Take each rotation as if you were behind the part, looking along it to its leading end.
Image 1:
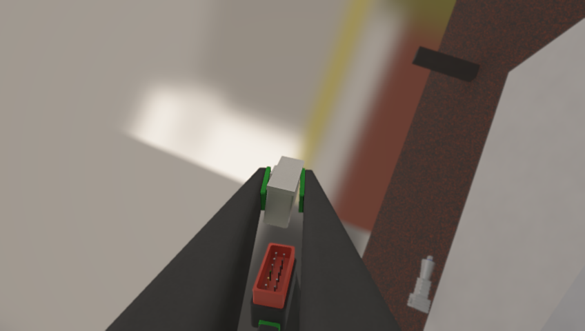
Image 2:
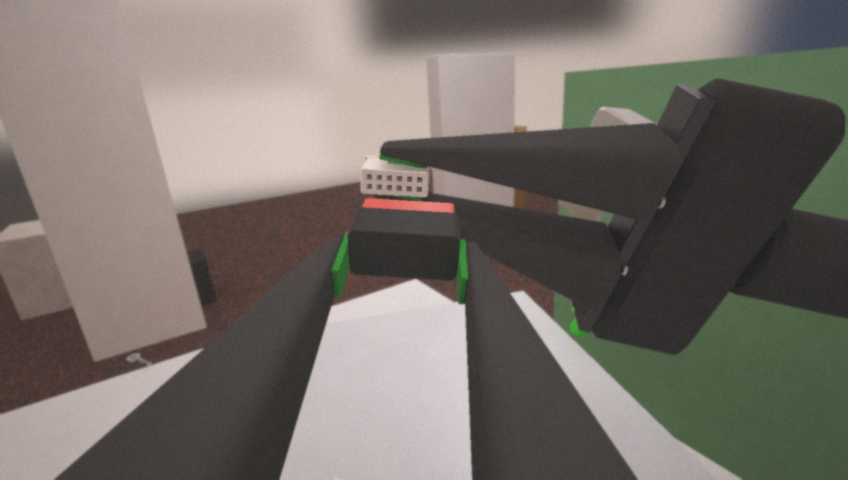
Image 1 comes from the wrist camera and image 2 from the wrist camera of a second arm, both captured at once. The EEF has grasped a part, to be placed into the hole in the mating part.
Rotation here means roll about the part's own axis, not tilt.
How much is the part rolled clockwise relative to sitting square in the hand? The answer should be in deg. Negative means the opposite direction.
7
